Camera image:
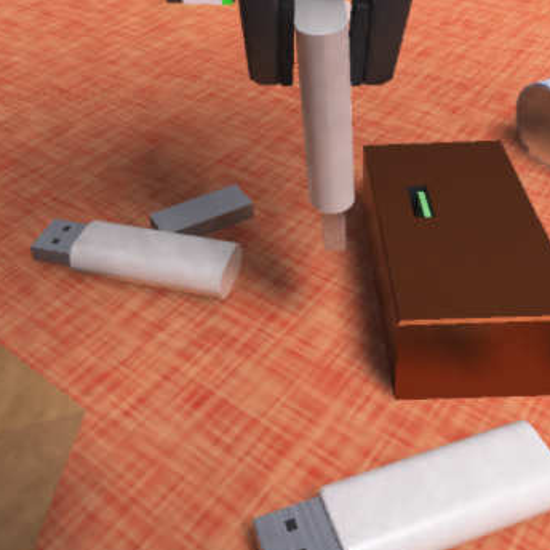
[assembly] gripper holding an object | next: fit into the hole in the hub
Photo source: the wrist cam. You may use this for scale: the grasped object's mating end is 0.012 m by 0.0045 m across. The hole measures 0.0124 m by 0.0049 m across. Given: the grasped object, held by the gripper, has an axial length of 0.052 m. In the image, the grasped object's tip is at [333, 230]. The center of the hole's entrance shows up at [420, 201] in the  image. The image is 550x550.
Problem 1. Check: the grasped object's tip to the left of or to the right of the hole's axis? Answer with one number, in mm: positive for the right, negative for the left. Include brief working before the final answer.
Lower end at [333, 230], hole at [420, 201]
Gap along the axis ≈ 6.7 mm
Pushed straight in, it lands at [333, 254]
Its miss has a component of 85.4 px to the left
Scale that way ≈ 4.5 px/mm
Offset = 85.4 / 4.5 = 19.0 mm
=> -19.0
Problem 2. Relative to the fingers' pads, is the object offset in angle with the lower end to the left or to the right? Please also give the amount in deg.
5° right
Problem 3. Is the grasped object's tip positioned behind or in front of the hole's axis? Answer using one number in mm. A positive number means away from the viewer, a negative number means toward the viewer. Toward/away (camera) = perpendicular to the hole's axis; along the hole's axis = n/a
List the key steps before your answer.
Lower end at [333, 230], hole at [420, 201]
Gap along the axis ≈ 6.7 mm
Pushed straight in, it lands at [333, 254]
Its miss has a component of 58.0 px toward the viewer
Scale that way ≈ 2.78 px/mm
Offset = 58.0 / 2.78 = 20.9 mm
=> -20.9
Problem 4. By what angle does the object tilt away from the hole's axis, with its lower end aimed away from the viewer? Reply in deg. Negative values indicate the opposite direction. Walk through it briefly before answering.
Lower end at [333, 230]
50 mm back along its center line: [320, 24]
If it were straight, that would be at [331, 6]
The difference has a component of 14.9 px toward the viewer
At about 2.22 px/mm, that's 14.9 / 2.22 = 6.7 mm
Its top leans asin(6.7 / 50) = 8° that way, so its lower end points away from the viewer
=> 8
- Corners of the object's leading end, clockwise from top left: [320, 210], [341, 209], [346, 250], [324, 252]
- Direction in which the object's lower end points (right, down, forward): [0.09, 0.81, 0.59]
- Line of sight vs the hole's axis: 54°
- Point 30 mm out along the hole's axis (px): [427, 88]
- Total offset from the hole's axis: 28.2 mm
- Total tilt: 8°
